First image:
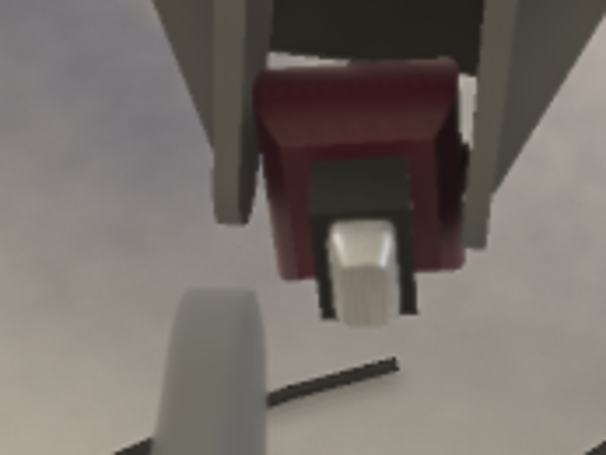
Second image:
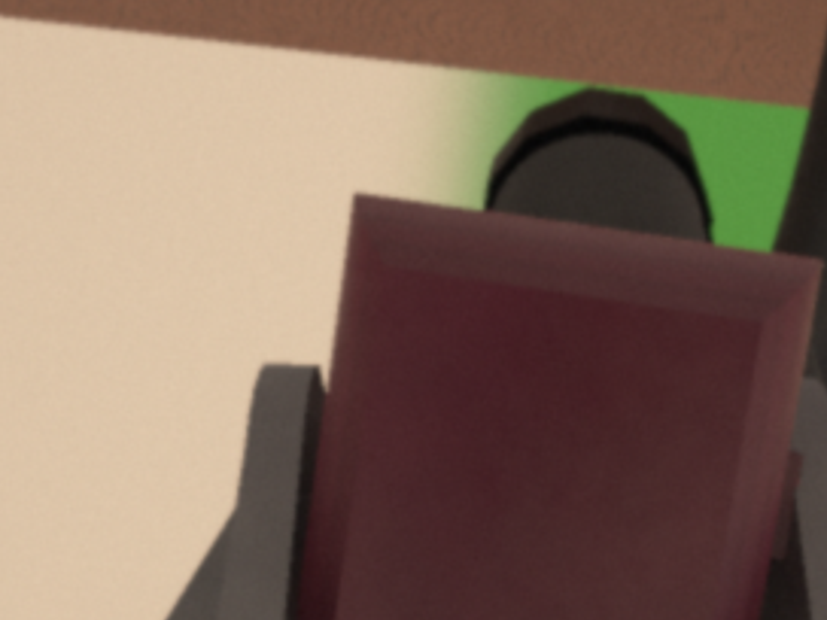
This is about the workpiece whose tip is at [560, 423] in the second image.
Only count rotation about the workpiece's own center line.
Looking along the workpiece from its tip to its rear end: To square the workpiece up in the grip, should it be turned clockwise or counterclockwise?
Clockwise
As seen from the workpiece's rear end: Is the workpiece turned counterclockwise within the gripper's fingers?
No
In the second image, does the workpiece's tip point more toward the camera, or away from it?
Away
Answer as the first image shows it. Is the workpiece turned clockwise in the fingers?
No
